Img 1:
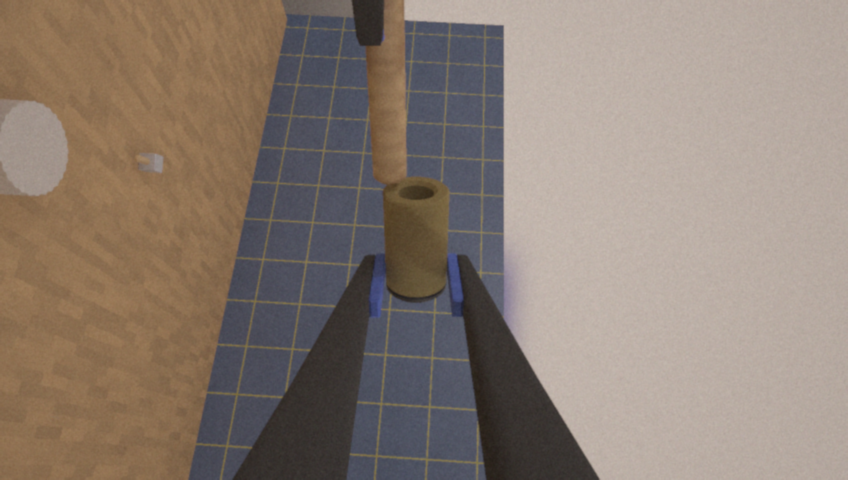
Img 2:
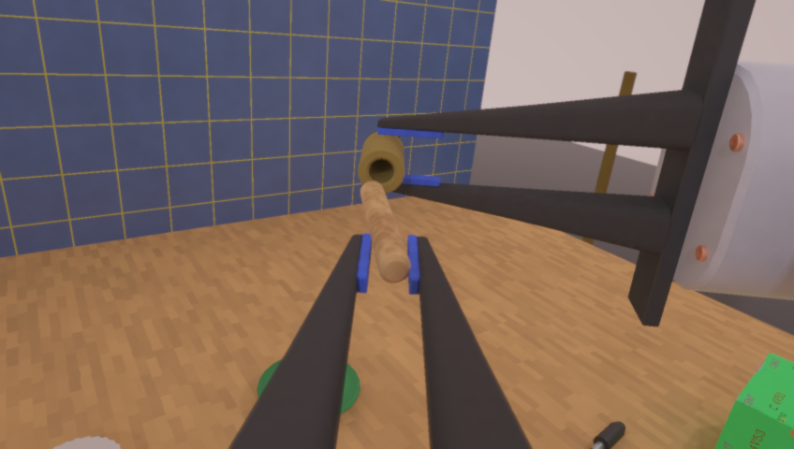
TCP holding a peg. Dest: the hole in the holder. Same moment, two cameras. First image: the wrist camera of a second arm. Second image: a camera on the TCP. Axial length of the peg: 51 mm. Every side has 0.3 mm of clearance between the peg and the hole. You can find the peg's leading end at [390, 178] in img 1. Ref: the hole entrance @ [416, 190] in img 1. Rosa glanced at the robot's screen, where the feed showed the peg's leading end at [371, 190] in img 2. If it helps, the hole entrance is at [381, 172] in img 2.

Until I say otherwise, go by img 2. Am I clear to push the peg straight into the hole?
Not yet. Swing the peg's back end 9° left, pivoting on its tip. Shift the peg 0.002 m right and 0.006 m closer to the camera. Then slide it straight in.
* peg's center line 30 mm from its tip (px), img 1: [385, 44]
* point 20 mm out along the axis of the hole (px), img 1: [416, 100]
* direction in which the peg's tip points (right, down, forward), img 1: [-0.01, 0.77, 0.64]
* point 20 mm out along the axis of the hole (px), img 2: [379, 195]
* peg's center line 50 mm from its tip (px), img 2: [395, 268]
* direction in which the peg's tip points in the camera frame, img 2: [-0.15, -0.40, 0.90]
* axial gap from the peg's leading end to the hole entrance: 0.001 m
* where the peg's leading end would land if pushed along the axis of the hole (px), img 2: [371, 189]
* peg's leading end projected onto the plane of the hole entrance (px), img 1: [390, 184]
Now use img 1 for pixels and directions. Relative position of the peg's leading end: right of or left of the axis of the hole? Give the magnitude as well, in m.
left, 0.006 m
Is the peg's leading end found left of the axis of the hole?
yes
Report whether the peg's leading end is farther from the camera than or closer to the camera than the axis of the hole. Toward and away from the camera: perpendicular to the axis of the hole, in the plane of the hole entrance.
farther
